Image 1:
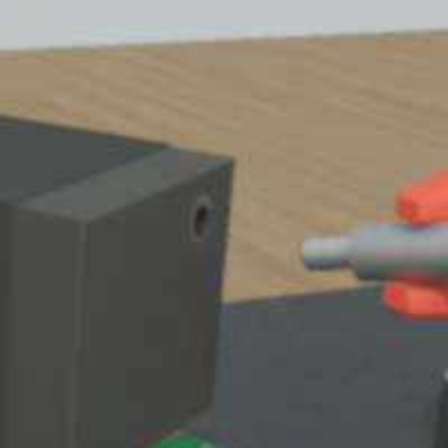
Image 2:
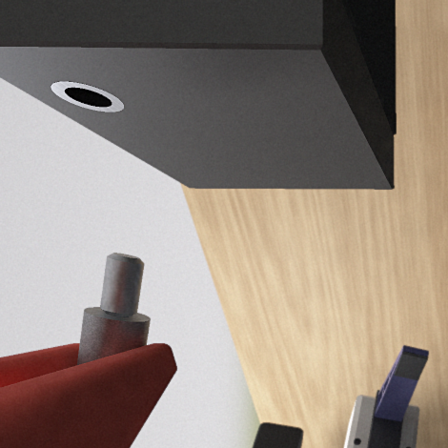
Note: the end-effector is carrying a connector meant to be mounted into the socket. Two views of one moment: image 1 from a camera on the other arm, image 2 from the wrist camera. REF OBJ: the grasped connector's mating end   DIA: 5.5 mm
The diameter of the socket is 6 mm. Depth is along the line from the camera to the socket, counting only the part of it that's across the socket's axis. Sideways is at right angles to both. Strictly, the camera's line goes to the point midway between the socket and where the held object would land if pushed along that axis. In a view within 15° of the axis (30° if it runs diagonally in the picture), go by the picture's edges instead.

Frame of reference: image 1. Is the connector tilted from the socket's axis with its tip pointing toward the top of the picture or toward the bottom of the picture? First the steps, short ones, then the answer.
Tip at (306, 255)
20 mm back along its center line: (414, 251)
If it were straight, that would be at (423, 279)
The difference has a component of 25.6 px toward the top of the picture
At about 6.22 px/mm, that's 25.6 / 6.22 = 4.1 mm
Its rear end leans asin(4.1 / 20) = 12° that way, so its tip points toward the bottom of the picture
=> down

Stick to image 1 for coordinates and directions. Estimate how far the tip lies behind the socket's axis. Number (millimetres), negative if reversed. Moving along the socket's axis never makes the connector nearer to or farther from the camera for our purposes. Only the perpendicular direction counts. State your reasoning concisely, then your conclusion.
Image 1: tip at (306, 255), socket at (200, 220)
Image 2: tip at (126, 255), socket at (88, 97)
Let g be the gap along the axis, d the offset away from image 1's camera, and s the offset downward in image 1
s ≈ 2.3 mm
In image 1 it looks 18.7 mm out along the axis: 0.91 g + 0.41 d = 18.7
In image 2 it looks 24.6 mm out along the axis: 0.92 g - 0.36 d - 0.14 s = 24.6
Solving: g = 24.0 mm, d = -7.8 mm
=> -7.8

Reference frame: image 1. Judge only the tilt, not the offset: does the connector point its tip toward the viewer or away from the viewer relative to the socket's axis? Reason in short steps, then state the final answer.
If it were straight, the connector would be seen about 70° from end-on
It's seen about 57° from end-on
Its rear end leans 70 - 57 = 13° toward the viewer, so its tip points away from the viewer
=> away
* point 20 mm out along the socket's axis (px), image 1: (303, 241)
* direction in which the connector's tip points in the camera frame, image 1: [-0.66, 0.00, 0.75]
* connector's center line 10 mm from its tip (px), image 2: (119, 309)
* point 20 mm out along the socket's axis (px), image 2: (91, 220)
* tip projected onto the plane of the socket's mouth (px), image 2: (124, 121)
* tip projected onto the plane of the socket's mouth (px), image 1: (180, 229)

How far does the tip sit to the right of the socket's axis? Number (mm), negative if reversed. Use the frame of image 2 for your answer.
4.7
